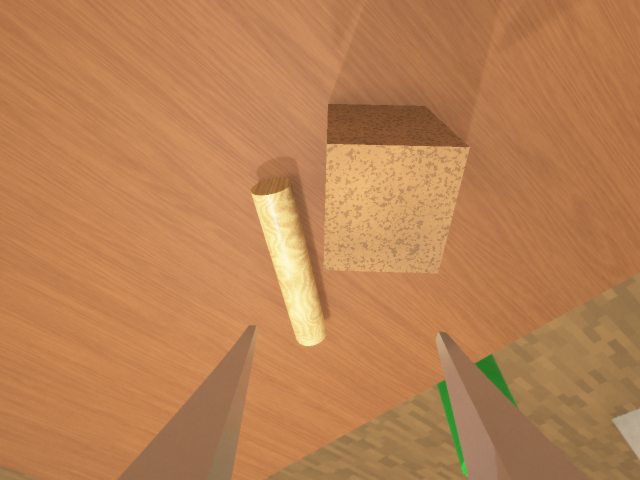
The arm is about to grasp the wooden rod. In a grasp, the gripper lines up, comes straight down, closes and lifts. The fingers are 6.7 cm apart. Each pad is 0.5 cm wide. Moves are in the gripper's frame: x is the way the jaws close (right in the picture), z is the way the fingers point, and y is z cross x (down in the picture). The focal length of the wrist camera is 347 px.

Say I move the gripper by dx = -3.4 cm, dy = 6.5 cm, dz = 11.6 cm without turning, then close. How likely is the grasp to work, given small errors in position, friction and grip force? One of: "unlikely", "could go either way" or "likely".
could go either way
